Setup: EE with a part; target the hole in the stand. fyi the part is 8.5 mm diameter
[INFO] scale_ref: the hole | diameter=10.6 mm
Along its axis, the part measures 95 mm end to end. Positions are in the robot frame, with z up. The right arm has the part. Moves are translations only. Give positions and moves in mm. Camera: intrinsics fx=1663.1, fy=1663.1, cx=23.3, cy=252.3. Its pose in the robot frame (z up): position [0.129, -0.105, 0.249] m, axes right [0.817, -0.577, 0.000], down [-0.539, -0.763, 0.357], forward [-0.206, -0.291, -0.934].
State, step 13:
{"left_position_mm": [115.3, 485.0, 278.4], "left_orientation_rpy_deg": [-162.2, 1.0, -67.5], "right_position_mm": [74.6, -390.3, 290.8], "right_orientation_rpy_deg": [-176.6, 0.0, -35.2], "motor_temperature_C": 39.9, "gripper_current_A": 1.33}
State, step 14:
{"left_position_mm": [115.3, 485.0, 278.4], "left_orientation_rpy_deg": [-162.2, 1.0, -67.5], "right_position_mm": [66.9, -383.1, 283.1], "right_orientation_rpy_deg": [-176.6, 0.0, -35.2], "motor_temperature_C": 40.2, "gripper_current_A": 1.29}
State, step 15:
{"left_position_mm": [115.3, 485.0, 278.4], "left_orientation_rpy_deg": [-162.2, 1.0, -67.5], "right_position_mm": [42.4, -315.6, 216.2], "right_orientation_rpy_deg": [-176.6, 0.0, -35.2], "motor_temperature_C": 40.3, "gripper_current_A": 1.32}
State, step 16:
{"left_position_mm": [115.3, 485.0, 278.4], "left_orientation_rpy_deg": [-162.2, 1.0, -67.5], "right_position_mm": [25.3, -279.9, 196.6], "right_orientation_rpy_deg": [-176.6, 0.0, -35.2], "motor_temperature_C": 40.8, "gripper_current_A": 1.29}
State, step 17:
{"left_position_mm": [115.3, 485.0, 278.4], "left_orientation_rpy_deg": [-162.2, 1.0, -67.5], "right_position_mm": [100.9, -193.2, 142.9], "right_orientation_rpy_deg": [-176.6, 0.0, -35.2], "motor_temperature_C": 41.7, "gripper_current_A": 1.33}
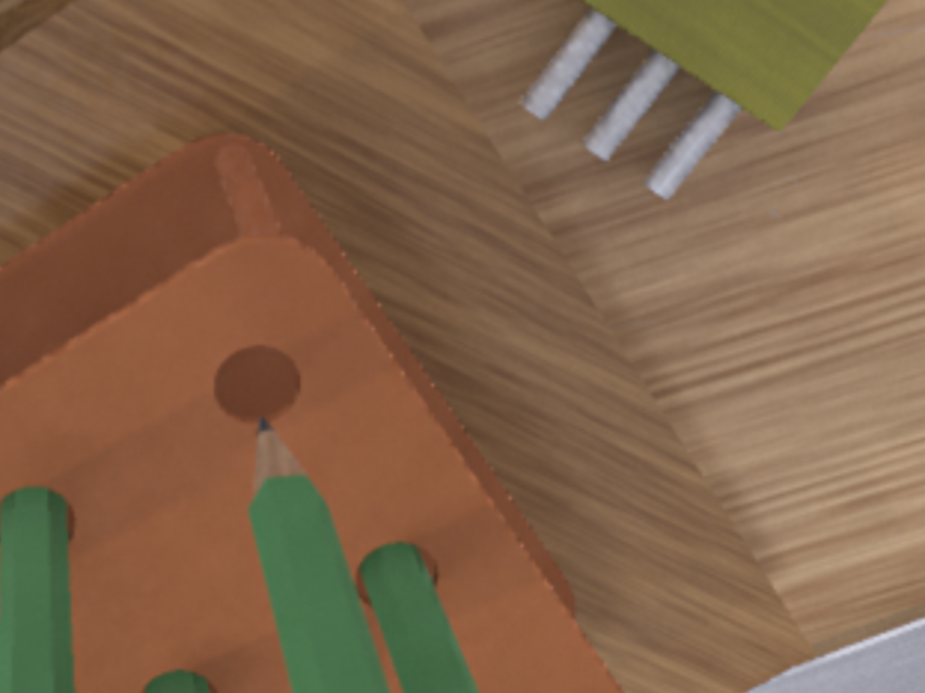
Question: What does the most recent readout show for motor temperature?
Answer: 41.7 C

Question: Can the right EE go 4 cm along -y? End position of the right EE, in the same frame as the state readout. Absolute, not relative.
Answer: [100.9, -233.2, 142.9]
